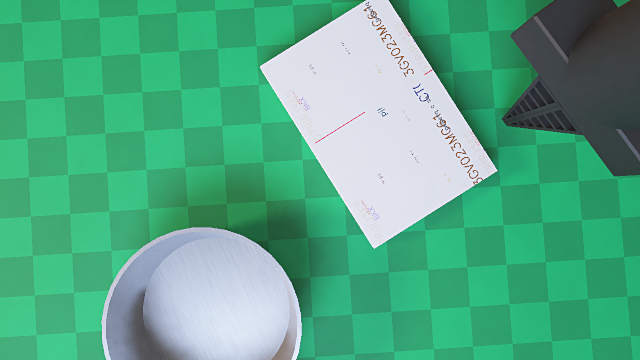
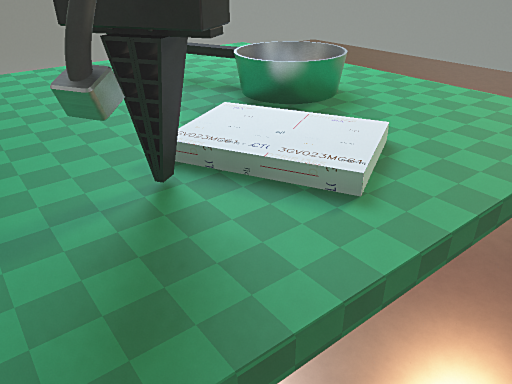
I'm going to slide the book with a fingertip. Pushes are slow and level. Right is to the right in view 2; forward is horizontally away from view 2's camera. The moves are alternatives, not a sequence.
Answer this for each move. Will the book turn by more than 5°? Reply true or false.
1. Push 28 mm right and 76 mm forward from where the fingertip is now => true
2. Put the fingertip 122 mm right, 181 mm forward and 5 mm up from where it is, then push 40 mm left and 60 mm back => true
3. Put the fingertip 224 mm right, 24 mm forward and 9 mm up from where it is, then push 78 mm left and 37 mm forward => false
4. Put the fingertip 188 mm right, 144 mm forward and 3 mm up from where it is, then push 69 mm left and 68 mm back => true
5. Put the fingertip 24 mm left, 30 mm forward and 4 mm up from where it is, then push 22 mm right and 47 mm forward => true
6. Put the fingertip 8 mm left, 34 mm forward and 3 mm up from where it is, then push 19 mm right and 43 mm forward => true
